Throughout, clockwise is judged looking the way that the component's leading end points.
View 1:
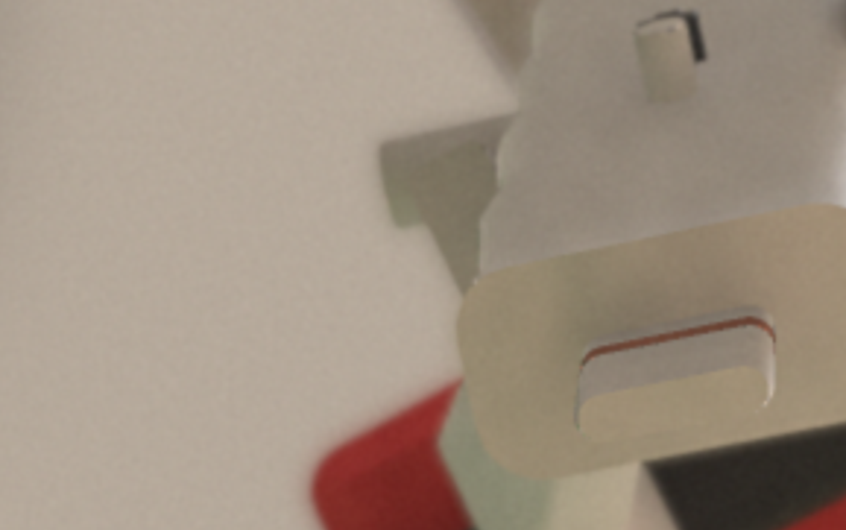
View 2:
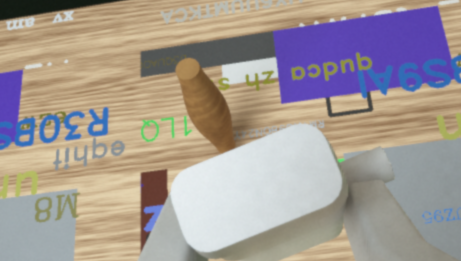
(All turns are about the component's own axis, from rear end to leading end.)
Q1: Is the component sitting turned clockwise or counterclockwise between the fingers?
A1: counterclockwise
